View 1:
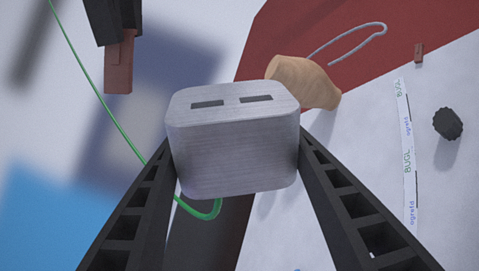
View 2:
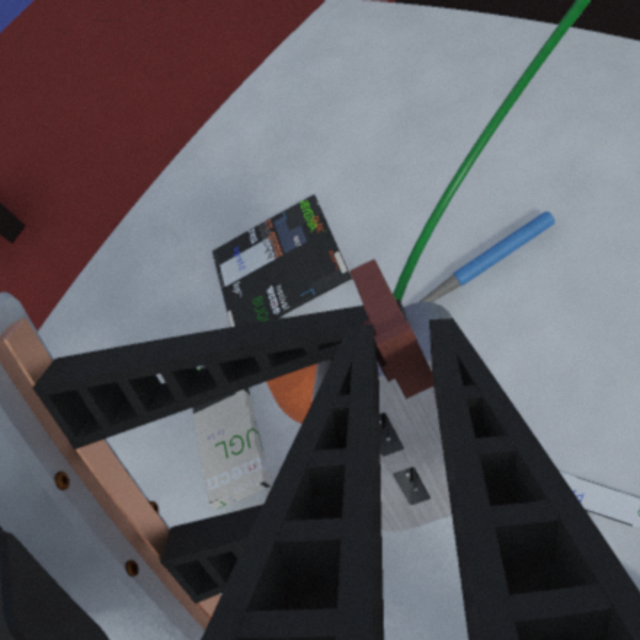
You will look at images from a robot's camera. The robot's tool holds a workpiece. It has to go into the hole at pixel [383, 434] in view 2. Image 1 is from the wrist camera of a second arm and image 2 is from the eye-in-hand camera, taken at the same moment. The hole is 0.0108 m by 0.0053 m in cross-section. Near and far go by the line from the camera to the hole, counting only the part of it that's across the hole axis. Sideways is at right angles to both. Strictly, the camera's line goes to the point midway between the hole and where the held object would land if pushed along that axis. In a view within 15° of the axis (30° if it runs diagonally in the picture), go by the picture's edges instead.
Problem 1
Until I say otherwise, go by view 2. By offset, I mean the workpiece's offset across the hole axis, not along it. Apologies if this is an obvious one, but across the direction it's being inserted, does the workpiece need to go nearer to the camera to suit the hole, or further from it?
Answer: further
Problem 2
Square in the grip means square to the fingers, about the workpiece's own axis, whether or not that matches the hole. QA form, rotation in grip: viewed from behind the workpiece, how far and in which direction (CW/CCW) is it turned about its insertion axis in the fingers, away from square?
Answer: 17.4° CCW
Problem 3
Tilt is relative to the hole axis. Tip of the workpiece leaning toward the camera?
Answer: Yes
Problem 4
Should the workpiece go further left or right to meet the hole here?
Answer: right
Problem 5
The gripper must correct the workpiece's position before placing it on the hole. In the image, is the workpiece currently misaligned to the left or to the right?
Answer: To the left
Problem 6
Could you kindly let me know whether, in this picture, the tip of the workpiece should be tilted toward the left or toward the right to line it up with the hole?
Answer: The tip should be tilted toward the right.
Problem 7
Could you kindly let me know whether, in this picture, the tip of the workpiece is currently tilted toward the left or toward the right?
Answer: The tip is tilted toward the left.
